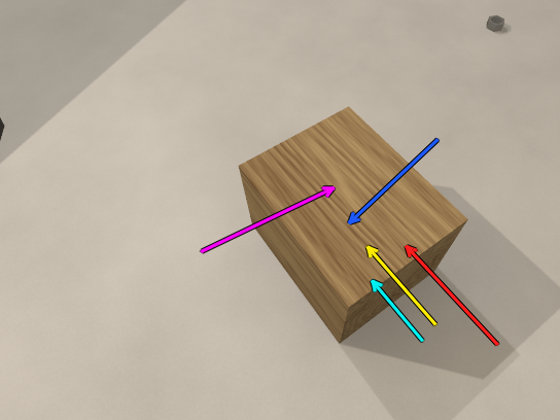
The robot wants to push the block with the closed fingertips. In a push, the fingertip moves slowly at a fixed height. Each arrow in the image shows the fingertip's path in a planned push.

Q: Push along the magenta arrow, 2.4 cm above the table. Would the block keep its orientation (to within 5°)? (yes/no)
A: no
